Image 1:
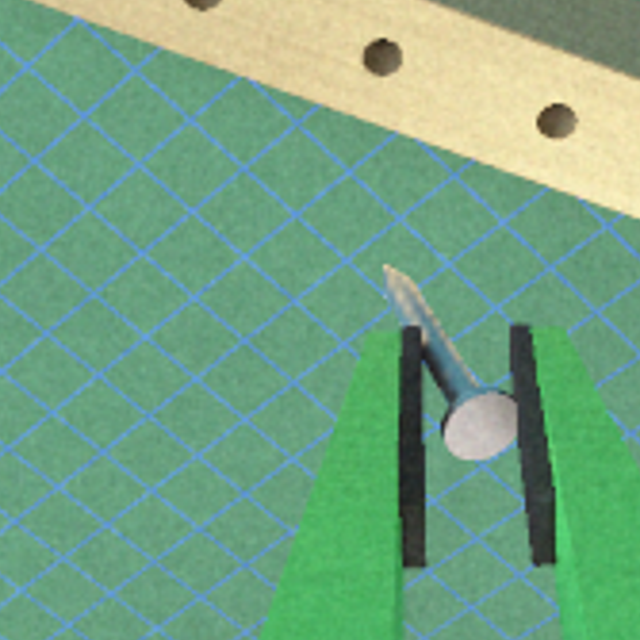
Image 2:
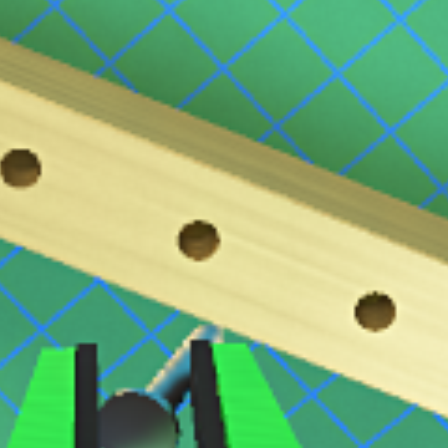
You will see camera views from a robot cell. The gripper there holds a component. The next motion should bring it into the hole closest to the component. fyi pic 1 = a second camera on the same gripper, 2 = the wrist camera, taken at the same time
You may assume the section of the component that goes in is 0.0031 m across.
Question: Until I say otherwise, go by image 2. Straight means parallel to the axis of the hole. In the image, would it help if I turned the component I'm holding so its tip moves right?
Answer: No
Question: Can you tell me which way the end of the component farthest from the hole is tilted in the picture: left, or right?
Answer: Left
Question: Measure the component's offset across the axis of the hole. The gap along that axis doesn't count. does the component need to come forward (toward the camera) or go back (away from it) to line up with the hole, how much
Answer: back, 4 mm
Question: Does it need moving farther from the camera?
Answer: Yes.
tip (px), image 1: (384, 265)
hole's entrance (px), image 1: (382, 57)
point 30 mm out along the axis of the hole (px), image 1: (381, 185)
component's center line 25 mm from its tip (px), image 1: (476, 416)
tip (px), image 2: (219, 325)
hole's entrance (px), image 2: (198, 240)
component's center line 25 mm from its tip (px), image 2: (141, 425)
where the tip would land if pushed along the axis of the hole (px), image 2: (196, 211)
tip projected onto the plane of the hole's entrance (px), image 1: (385, 84)
